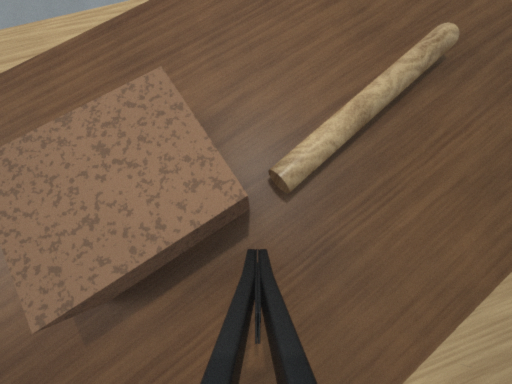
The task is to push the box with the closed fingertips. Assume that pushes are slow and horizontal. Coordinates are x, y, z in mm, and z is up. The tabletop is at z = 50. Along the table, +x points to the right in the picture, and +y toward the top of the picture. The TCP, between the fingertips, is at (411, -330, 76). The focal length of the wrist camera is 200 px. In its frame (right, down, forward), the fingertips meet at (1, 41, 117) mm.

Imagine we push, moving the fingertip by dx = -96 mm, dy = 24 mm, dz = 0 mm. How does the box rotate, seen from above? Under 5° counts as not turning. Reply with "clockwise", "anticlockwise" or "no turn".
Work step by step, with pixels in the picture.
The push goes from (257, 261) to (100, 220).
In the picture, it goes mostly left.
The center of mass is at (132, 188).
The push's line passes below the center of mass.
Pushing left, below the center of mass, turns it clockwise.
Answer: clockwise

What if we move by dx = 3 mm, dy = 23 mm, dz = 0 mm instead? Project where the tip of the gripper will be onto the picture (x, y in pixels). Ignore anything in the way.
(262, 222)

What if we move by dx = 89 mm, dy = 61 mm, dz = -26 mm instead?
(369, 176)

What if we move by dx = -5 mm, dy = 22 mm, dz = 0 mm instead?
(248, 223)

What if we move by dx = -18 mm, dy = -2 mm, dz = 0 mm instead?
(227, 265)
